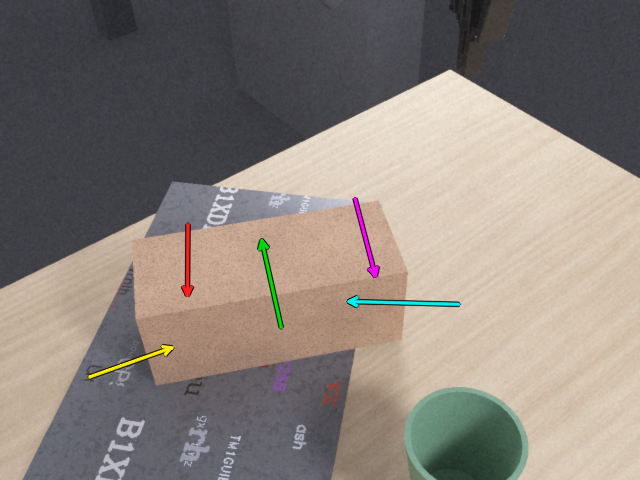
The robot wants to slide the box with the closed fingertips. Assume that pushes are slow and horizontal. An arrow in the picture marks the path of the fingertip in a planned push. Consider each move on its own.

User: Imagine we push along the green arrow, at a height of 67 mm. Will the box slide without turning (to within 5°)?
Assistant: Yes

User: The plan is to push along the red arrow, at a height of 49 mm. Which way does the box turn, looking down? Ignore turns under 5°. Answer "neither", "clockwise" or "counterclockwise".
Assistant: counterclockwise

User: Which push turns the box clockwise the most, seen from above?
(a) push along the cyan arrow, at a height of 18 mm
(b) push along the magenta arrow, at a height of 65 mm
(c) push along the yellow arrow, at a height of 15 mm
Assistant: (b)
